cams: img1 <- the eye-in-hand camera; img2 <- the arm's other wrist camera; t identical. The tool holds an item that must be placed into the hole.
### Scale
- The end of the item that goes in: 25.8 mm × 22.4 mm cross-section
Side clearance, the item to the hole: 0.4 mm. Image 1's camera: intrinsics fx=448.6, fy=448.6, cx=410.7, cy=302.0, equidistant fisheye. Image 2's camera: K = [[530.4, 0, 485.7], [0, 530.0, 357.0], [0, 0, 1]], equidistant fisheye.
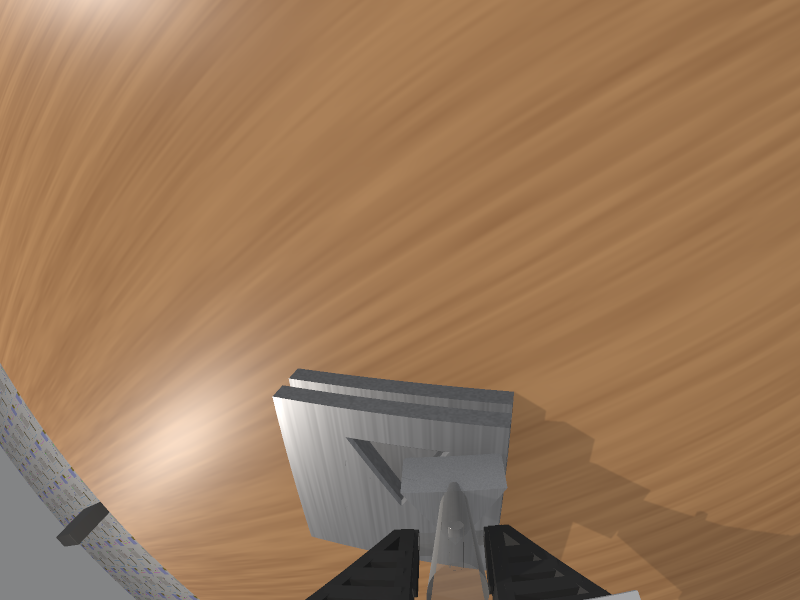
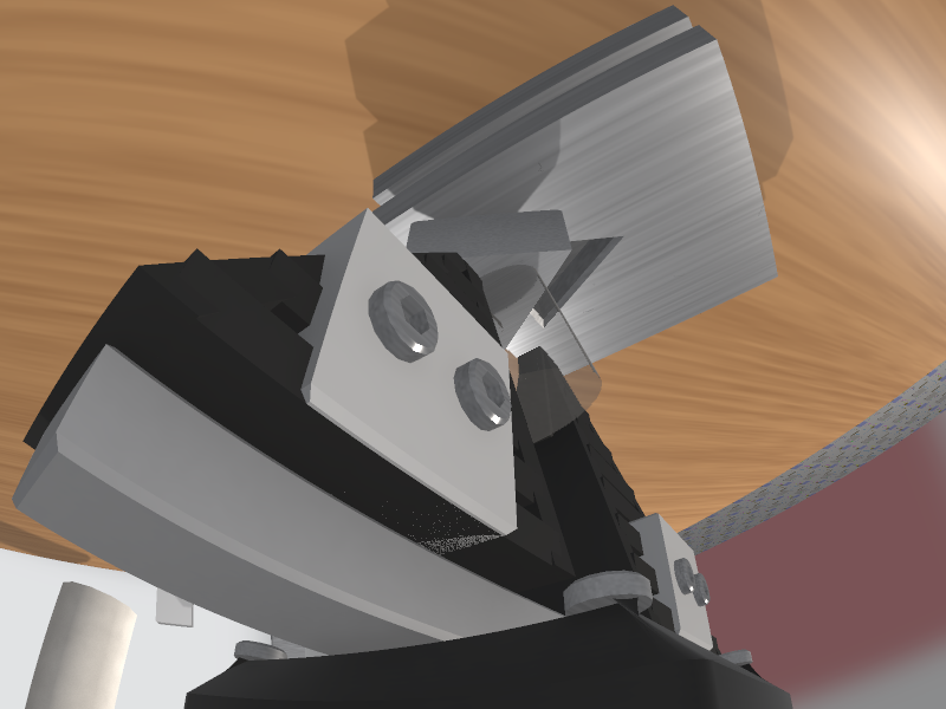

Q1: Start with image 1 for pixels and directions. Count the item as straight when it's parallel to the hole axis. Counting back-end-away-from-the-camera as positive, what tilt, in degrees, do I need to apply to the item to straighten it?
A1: 4 degrees
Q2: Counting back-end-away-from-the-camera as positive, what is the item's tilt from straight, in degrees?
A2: -4 degrees
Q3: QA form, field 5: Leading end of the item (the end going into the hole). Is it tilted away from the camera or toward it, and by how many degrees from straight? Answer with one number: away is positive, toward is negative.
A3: 4°
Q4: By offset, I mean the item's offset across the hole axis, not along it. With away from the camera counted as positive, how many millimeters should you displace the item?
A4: 8.2 mm
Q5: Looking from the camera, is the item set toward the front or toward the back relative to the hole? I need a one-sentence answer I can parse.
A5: It is set toward the front.
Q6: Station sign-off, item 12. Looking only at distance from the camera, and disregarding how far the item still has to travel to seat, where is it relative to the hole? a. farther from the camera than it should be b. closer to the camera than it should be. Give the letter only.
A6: b
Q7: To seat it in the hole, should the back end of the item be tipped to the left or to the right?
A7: left
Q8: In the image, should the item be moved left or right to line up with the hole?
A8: Left
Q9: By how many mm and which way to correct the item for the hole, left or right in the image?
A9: 15.5 mm left
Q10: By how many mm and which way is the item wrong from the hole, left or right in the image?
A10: 15.5 mm right
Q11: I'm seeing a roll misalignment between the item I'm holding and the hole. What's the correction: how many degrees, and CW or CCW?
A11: 2° CW
